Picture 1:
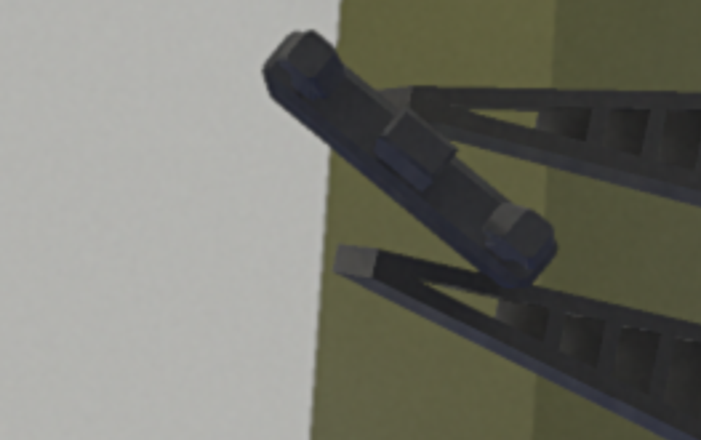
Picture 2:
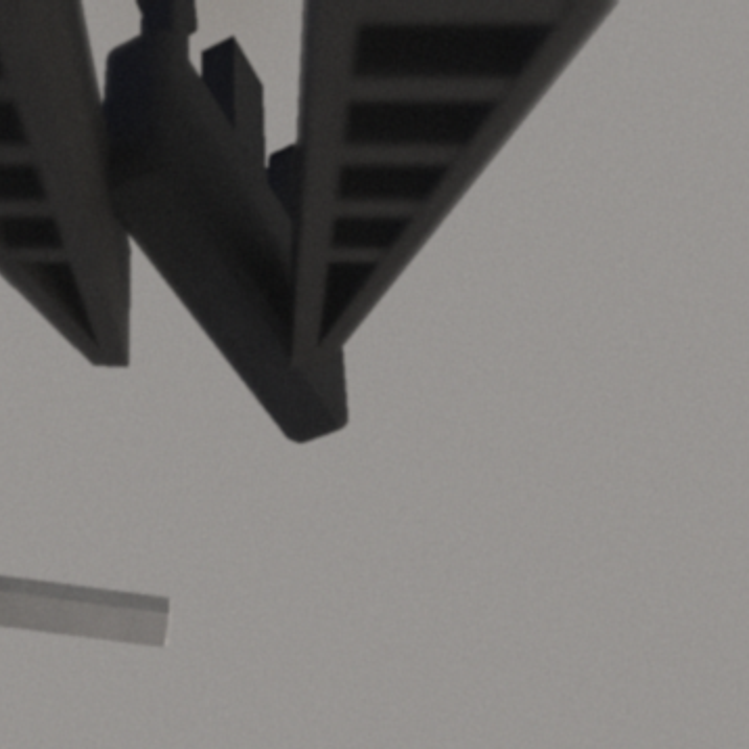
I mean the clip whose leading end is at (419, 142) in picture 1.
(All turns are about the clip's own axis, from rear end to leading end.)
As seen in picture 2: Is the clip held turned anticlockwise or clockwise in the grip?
Anticlockwise
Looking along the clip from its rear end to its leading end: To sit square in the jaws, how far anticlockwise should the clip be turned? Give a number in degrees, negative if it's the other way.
-28
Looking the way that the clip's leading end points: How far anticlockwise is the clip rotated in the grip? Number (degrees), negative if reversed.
+28
